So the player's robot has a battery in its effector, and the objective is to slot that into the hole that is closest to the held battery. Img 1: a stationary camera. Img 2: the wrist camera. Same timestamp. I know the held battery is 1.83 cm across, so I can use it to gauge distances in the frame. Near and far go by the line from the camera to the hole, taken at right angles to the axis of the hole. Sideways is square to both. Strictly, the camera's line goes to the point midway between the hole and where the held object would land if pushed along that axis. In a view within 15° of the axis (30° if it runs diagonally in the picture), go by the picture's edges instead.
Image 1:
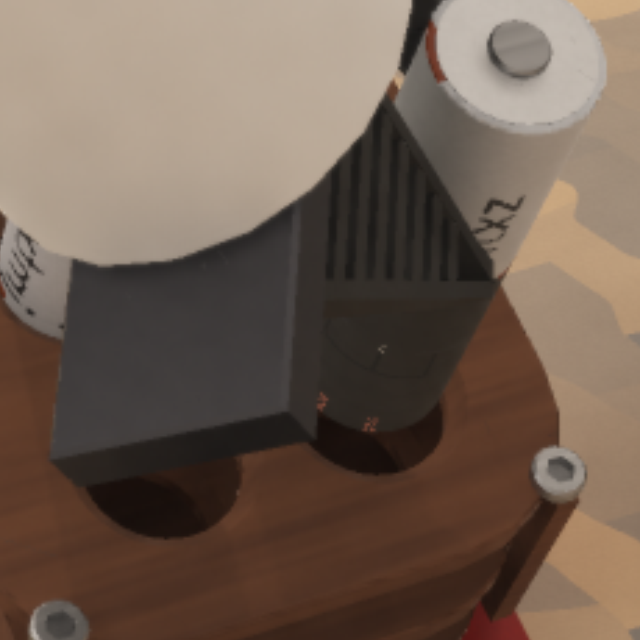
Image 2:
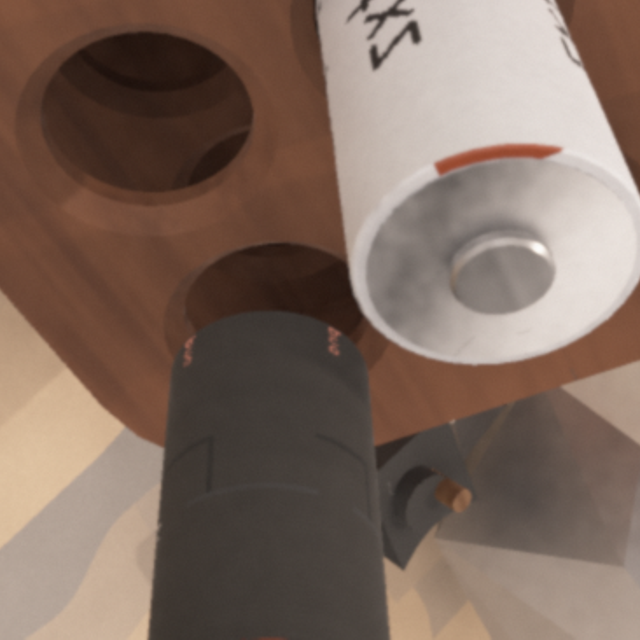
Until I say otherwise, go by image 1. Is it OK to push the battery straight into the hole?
No. Move the battery 2 mm right and 2 mm away from the camera. Then push it straight in.
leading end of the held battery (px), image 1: (367, 360)
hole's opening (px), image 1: (371, 393)
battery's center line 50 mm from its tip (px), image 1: (479, 132)
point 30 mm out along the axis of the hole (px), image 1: (434, 259)
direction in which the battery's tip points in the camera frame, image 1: [-0.18, 0.55, 0.81]
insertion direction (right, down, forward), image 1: [-0.19, 0.58, 0.79]
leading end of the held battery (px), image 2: (269, 378)
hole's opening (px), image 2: (278, 327)
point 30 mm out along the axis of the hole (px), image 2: (293, 593)
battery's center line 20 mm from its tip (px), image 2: (268, 565)
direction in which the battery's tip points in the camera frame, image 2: [0.04, -0.63, 0.78]
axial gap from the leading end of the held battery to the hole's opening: 9 mm
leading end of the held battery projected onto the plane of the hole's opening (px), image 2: (266, 309)
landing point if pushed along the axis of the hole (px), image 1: (350, 400)
